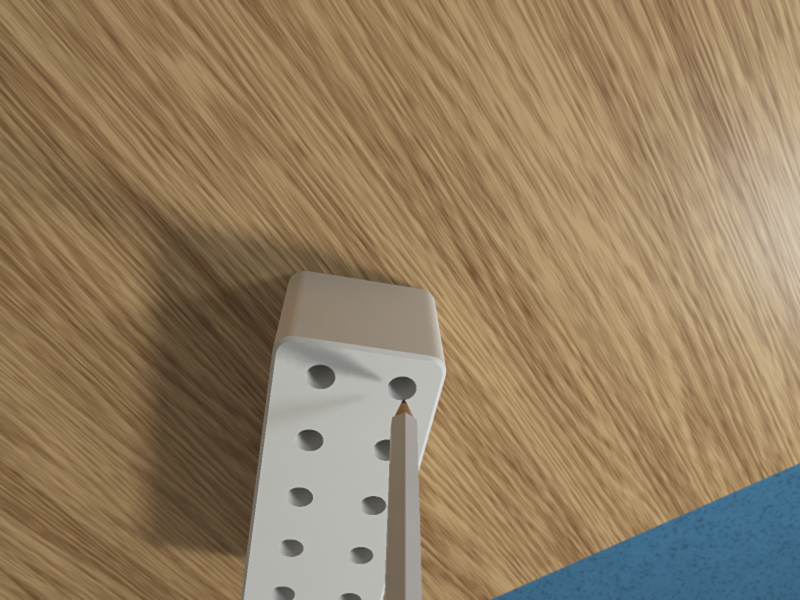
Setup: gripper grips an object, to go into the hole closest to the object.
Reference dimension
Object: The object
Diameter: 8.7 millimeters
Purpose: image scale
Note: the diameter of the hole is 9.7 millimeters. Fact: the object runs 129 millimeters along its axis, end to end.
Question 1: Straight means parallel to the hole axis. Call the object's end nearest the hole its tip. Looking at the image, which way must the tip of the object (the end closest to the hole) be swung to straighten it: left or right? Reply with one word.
left
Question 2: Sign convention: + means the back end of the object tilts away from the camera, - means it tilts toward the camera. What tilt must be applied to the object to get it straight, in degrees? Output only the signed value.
+6
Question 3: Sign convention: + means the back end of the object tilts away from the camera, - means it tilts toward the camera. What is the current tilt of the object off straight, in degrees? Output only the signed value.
-6
